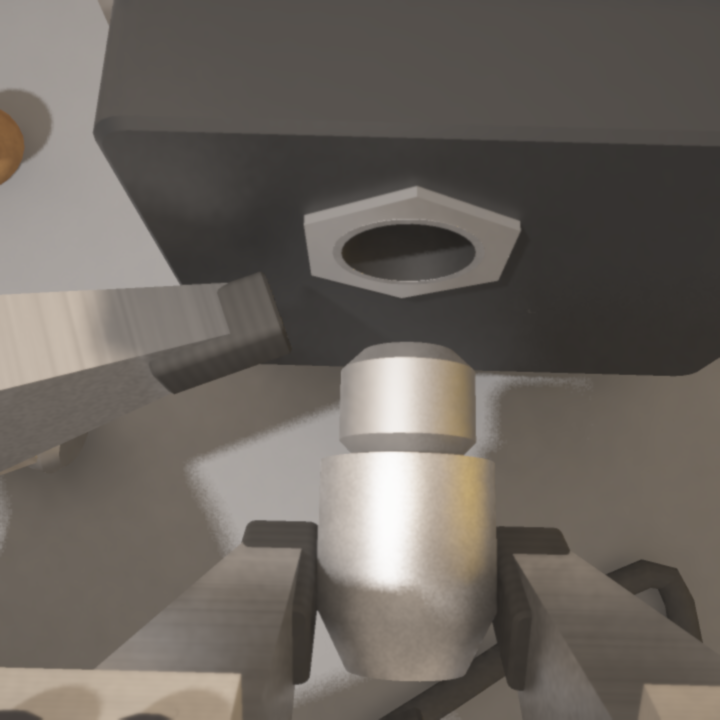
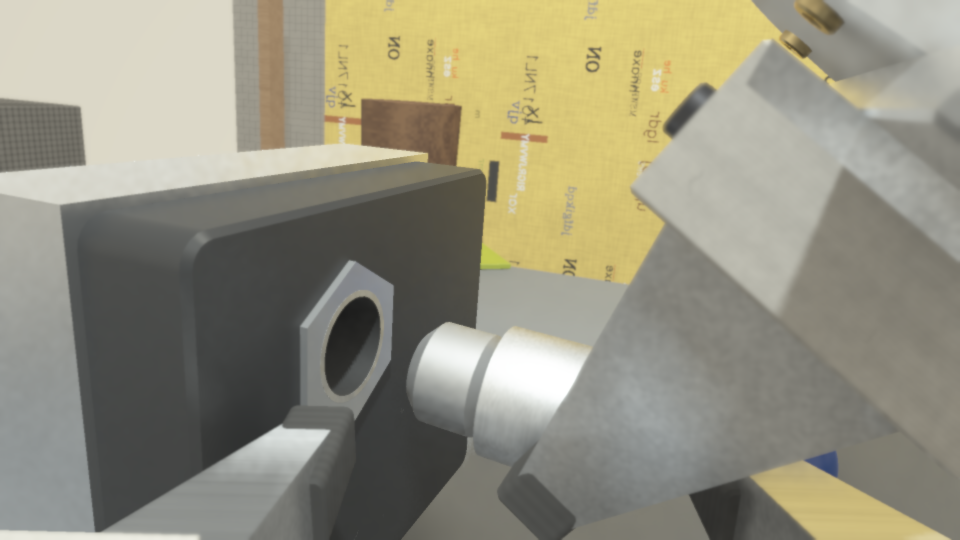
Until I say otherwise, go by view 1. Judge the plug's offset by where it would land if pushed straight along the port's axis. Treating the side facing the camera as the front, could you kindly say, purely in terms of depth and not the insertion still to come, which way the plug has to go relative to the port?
Toward the front
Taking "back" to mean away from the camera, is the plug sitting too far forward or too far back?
too far back
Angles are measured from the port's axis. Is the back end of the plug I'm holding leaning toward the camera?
No.
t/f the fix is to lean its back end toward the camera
true
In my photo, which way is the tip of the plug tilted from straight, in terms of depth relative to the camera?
Toward the camera
